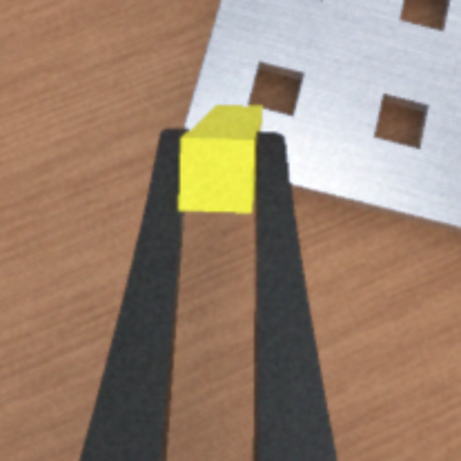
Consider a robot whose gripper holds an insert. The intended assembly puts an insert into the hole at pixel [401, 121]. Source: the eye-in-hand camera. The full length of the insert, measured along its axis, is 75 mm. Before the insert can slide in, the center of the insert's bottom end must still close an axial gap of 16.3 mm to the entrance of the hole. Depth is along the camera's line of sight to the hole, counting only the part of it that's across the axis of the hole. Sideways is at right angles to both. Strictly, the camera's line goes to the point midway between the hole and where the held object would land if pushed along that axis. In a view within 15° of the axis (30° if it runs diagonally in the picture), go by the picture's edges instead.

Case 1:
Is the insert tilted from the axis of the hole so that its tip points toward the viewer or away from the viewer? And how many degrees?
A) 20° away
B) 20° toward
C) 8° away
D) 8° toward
A

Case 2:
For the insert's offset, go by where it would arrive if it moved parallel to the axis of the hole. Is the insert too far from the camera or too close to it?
Too close to the camera, by 25.0 mm.

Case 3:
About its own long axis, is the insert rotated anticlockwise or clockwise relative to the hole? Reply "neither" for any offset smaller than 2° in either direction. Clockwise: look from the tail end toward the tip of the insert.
anticlockwise

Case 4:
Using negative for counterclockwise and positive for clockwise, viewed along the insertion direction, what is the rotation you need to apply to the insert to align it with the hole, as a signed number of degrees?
+13°

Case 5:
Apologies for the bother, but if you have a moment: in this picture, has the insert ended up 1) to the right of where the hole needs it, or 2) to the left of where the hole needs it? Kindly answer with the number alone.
2
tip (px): [238, 128]
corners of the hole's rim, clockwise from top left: [383, 92], [429, 104], [420, 149], [373, 137]
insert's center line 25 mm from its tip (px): [233, 139]
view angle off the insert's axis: 6°
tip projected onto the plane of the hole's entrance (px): [237, 144]
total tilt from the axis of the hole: 21°
